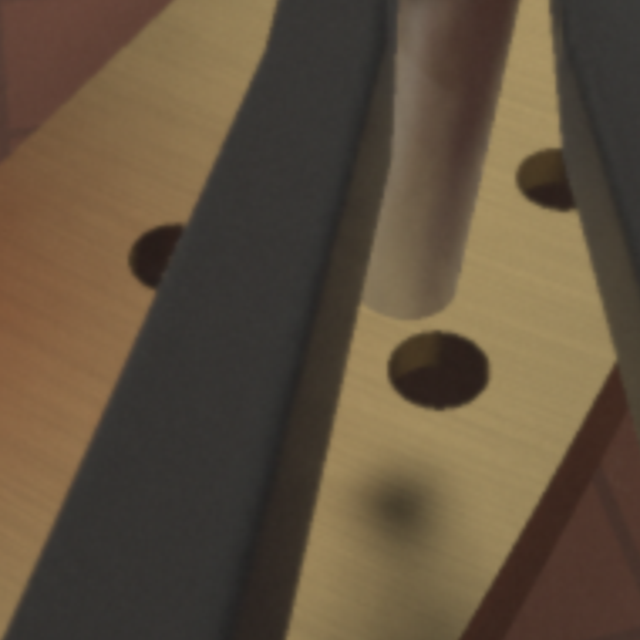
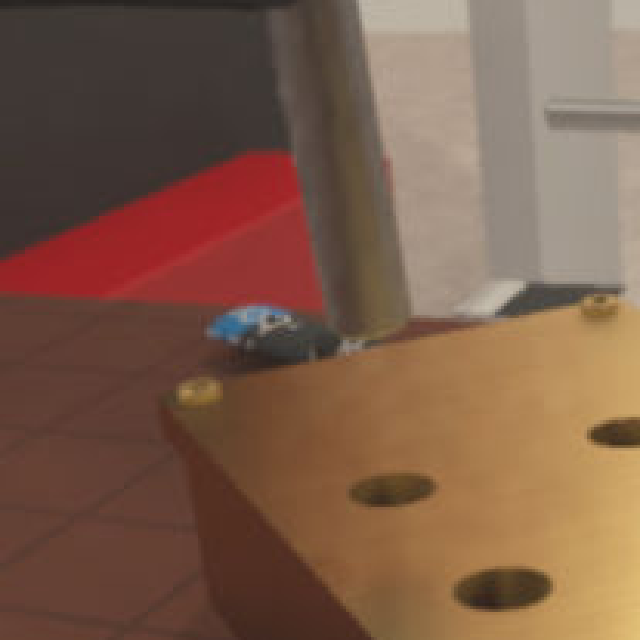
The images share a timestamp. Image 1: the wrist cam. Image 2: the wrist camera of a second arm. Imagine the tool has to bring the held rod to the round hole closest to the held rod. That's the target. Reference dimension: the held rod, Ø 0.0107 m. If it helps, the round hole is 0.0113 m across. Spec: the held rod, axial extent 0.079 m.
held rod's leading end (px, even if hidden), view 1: (401, 285)
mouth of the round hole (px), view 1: (438, 369)
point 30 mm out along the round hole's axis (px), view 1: (448, 180)
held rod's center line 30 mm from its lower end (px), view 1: (444, 60)
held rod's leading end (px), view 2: (371, 326)
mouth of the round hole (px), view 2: (392, 489)
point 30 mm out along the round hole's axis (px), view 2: (366, 256)
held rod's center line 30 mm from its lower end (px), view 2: (325, 84)
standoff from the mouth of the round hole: 20 mm
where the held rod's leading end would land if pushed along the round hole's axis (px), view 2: (388, 472)
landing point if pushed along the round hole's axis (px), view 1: (399, 402)

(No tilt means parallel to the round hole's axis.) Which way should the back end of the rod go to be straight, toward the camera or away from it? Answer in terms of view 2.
Away from the camera, by 4°.

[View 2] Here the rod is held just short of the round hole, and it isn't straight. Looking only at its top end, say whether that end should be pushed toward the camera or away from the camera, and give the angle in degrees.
Away from the camera, 4°

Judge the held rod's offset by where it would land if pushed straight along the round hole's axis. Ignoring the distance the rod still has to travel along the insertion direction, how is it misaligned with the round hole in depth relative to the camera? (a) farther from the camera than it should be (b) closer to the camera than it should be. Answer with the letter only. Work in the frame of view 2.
a

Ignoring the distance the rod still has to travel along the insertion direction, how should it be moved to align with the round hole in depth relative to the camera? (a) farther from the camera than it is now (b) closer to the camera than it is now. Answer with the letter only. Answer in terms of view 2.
b

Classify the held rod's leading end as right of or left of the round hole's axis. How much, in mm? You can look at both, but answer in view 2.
0 mm

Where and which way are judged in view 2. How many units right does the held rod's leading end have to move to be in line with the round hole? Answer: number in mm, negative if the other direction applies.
0

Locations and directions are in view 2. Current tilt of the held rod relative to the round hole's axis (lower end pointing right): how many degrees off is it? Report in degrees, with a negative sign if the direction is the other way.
4

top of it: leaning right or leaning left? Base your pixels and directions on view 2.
left

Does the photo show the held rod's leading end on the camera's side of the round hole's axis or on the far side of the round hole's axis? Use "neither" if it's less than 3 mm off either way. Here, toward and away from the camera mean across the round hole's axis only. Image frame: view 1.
camera's side

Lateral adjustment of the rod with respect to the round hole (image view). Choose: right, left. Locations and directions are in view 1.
Right

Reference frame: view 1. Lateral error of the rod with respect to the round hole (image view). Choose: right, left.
Left
